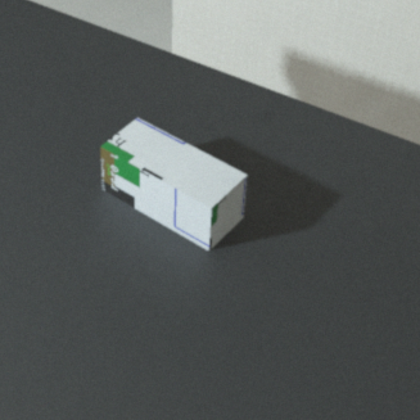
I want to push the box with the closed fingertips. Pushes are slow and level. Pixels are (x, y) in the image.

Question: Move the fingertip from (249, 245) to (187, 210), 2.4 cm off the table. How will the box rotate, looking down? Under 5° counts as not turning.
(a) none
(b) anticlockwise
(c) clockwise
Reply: c
